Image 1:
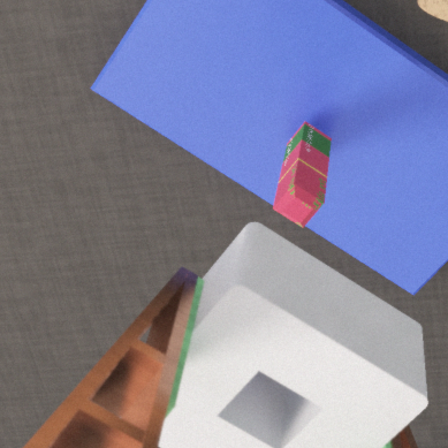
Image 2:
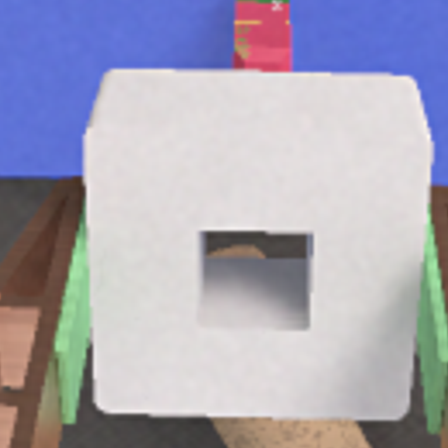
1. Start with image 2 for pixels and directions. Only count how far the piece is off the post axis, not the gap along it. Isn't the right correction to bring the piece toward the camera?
Yes
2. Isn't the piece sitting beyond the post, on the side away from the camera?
Yes
